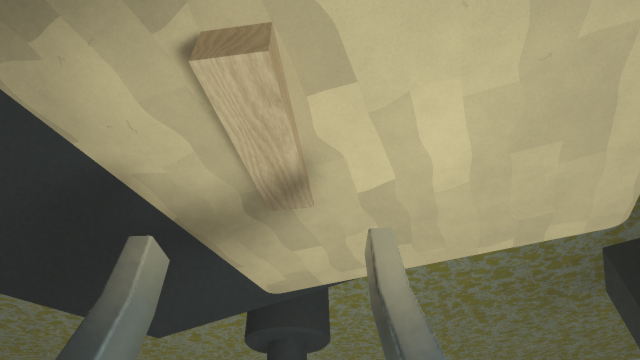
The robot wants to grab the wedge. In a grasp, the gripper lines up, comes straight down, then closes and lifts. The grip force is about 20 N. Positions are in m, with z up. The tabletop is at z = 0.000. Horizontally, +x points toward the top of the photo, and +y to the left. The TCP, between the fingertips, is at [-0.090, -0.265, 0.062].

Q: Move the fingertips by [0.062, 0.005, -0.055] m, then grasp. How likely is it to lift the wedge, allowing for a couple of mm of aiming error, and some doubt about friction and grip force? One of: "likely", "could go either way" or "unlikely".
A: unlikely

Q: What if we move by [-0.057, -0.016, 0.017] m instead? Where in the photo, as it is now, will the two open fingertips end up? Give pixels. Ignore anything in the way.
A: [228, 341] and [391, 336]

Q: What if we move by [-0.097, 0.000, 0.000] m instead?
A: [218, 332] and [349, 328]
